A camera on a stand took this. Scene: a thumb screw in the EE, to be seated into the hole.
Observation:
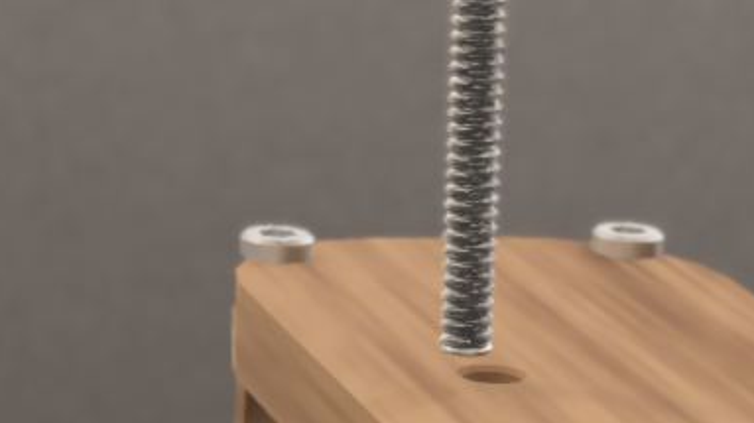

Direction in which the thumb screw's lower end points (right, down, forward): [-0.06, 0.95, 0.29]
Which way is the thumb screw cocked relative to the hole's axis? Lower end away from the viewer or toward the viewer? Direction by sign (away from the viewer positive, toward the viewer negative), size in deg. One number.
1
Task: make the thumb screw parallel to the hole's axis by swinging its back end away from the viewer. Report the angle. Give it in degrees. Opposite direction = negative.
1
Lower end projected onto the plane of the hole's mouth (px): [463, 381]
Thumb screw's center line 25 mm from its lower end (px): [478, 12]
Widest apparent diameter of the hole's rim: 60 px
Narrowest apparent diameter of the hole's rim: 16 px
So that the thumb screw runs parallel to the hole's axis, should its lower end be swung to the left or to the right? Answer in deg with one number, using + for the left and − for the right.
1
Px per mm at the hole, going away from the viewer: 3.5
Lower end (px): [465, 350]
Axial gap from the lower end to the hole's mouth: 2.4 mm
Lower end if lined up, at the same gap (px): [493, 343]
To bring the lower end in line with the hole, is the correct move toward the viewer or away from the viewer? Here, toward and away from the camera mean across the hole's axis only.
Away
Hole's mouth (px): [491, 374]
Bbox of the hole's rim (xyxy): [461, 366, 521, 382]
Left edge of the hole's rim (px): [461, 372]
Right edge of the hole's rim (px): [521, 375]
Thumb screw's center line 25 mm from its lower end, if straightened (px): [486, 11]
